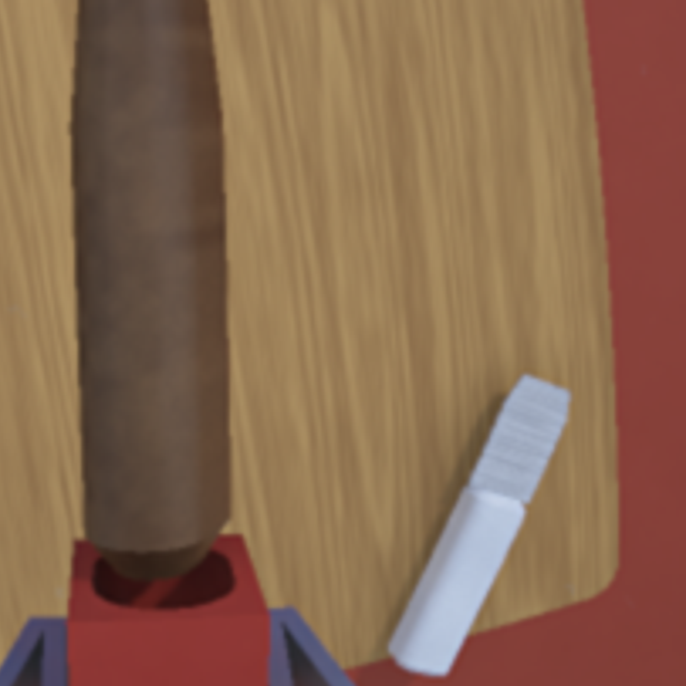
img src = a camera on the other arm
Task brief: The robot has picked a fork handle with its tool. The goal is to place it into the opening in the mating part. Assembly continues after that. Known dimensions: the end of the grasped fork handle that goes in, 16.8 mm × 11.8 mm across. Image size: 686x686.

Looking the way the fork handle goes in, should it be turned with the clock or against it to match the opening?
Against it
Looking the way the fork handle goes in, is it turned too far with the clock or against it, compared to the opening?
With it
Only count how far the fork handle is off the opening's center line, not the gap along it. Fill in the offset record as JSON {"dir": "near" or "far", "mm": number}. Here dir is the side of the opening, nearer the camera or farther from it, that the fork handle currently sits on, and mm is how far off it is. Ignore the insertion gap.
{"dir": "far", "mm": 3}
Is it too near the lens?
No
